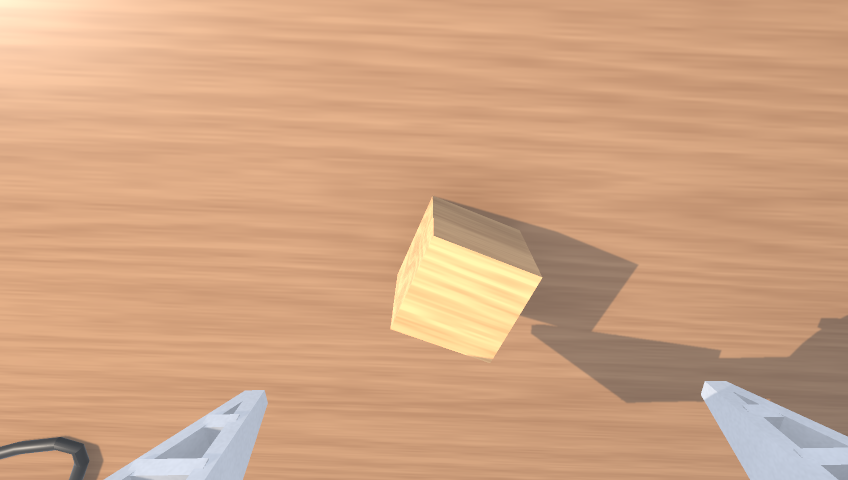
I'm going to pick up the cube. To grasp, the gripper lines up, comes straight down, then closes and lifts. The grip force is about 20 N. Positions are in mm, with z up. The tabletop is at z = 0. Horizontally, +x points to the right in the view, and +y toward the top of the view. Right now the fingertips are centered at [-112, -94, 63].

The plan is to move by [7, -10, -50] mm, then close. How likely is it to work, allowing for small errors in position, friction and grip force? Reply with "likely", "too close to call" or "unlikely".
too close to call

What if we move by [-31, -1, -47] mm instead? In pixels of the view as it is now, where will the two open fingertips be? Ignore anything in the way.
[223, 291] and [524, 283]

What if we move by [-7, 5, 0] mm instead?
[231, 379] and [676, 370]
